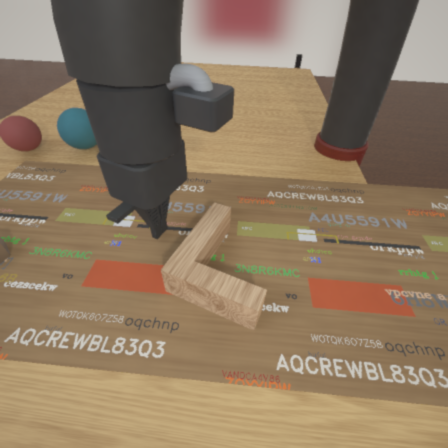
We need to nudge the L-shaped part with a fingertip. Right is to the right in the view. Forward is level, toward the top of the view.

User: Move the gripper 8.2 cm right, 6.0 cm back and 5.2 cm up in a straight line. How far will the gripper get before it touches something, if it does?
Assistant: About 4.9 cm
